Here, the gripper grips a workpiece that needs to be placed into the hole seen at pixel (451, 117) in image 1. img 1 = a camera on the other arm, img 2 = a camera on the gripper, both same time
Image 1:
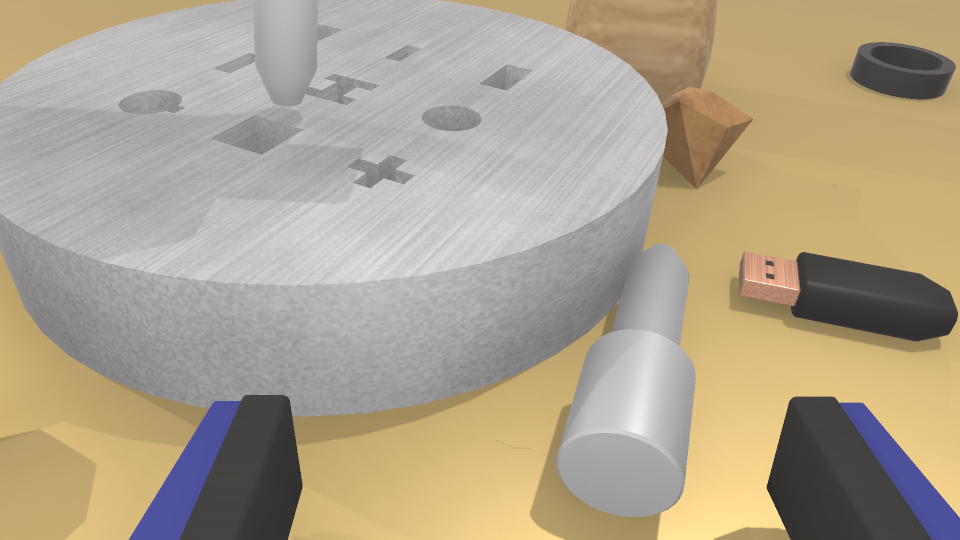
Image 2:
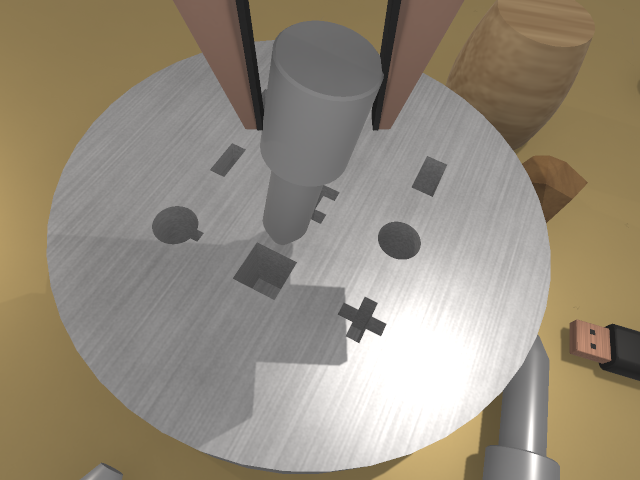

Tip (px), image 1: (286, 99)
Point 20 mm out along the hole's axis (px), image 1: (453, 31)
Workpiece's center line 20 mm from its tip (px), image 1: (285, 10)
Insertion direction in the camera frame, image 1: [-0.04, 0.80, 0.59]
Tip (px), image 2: (282, 235)
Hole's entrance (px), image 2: (399, 240)
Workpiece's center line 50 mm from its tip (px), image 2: (315, 112)
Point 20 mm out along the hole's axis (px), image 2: (418, 204)
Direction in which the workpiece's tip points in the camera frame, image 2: [-0.20, 0.46, 0.86]
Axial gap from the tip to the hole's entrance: 0.4 cm
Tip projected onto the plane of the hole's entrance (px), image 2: (281, 241)
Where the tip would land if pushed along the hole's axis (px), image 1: (288, 115)
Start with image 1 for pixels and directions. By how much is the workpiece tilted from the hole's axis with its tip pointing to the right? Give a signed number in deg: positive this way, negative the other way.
-6
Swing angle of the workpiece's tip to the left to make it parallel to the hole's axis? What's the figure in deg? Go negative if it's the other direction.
-6
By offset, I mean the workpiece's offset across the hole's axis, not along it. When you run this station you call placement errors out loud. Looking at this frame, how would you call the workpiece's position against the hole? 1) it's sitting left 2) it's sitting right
1
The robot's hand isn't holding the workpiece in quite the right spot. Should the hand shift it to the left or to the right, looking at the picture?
It should shift it to the right.
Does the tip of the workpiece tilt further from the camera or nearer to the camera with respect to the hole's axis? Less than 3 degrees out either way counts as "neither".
neither
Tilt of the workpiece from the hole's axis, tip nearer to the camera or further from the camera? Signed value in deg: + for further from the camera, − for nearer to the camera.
1
